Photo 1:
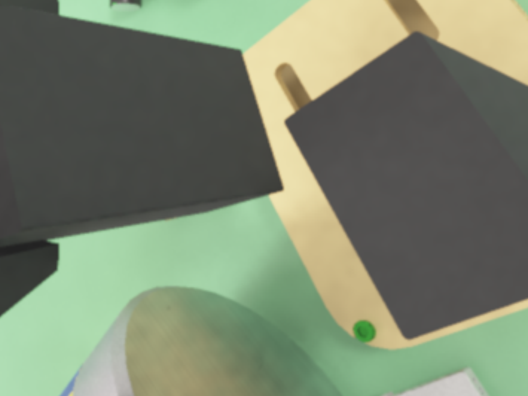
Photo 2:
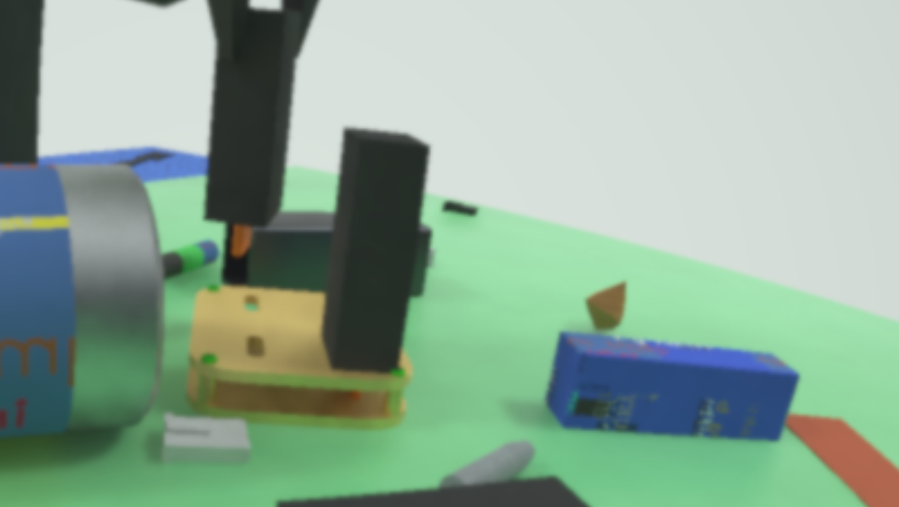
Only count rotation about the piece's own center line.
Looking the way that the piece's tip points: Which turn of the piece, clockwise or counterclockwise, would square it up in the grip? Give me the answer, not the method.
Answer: Clockwise
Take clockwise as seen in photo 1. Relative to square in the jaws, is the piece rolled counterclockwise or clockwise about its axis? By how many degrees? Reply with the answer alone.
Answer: Counterclockwise, 19 deg
